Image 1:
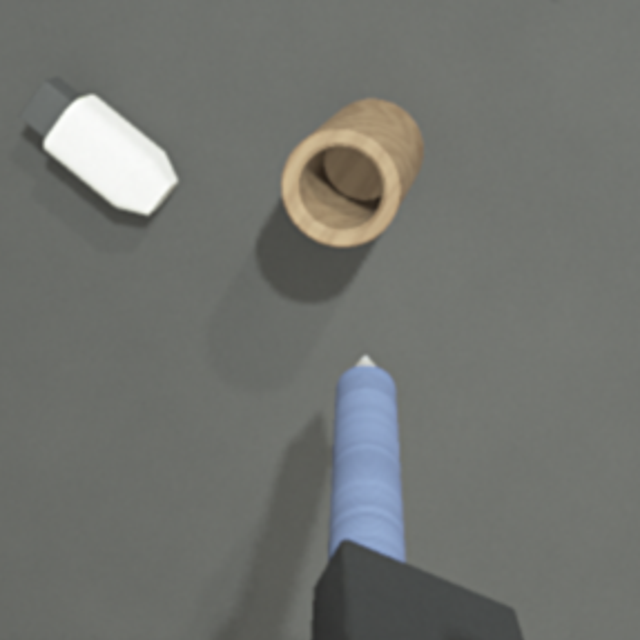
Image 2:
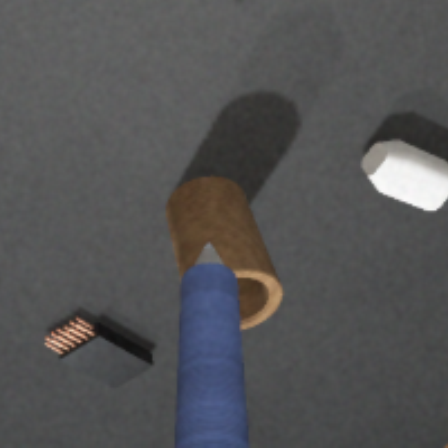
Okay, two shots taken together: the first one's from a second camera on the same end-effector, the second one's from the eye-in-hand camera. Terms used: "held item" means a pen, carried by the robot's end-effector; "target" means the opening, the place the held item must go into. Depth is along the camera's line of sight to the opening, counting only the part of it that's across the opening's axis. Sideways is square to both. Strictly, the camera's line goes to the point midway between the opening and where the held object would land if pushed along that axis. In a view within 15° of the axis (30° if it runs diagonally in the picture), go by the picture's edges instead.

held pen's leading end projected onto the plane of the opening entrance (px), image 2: (200, 217)
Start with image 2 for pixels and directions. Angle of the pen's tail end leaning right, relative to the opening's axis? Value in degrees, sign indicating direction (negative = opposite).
-9
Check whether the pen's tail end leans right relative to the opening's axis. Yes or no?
no
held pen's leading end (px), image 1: (365, 359)
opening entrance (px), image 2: (236, 302)
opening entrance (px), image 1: (339, 189)
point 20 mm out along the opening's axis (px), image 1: (316, 216)
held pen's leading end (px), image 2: (208, 244)
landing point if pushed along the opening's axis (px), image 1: (373, 341)
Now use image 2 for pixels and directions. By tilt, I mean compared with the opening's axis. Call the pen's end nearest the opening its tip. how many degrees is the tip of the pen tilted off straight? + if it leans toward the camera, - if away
-7°
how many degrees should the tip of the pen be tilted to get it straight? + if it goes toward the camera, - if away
+7°
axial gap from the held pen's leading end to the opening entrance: 9 mm
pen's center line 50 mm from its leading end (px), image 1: (366, 530)
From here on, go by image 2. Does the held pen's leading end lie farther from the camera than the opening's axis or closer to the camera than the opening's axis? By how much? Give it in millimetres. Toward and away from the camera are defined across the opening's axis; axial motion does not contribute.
closer, 29 mm
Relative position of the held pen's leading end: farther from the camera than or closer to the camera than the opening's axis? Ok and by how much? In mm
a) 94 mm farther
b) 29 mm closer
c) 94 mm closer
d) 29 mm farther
b
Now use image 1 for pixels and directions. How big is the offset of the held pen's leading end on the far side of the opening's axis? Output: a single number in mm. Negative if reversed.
22
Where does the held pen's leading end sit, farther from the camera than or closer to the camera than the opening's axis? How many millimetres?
farther, 22 mm
